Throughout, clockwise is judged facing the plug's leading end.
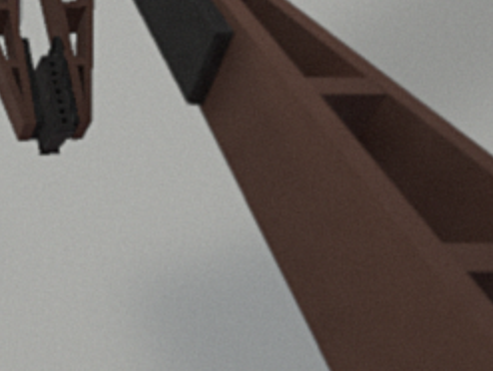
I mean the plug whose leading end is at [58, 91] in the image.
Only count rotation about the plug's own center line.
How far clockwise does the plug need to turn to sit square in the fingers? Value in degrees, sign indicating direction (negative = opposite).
2

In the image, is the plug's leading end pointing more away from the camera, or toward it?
Toward
